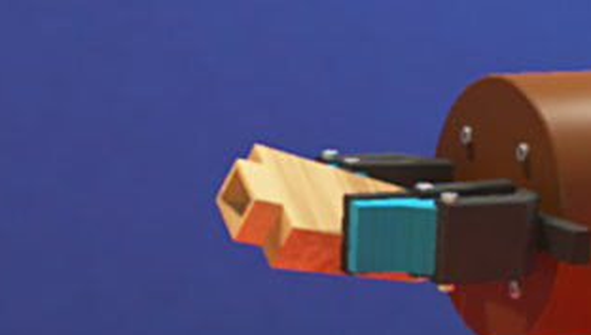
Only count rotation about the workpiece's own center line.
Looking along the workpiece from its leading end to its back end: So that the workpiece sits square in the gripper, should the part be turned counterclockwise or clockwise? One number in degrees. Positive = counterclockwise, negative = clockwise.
28
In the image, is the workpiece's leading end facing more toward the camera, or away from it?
toward
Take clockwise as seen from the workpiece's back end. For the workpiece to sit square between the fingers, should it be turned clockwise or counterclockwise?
clockwise
